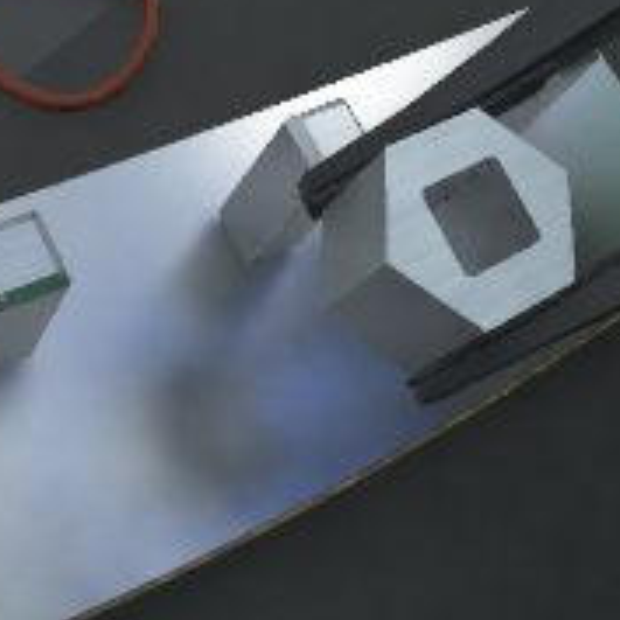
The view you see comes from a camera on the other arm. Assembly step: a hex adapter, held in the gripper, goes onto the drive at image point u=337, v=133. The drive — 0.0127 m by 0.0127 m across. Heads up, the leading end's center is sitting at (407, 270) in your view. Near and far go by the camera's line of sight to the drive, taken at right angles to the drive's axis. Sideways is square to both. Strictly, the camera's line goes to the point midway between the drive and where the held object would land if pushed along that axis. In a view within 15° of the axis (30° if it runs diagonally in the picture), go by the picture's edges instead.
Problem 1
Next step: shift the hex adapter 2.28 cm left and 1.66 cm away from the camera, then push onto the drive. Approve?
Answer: Not yet. Swing the hex adapter's rear end 4 degrees away from the camera, pivoting on its leading end. Then make that move, and slide it straight on.
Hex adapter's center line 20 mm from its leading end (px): (467, 226)
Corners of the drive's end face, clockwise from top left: (295, 116), (346, 97), (377, 149), (327, 171)
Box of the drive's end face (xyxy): [295, 97, 377, 171]
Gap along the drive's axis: 1.07 cm
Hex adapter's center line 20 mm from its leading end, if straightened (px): (471, 216)
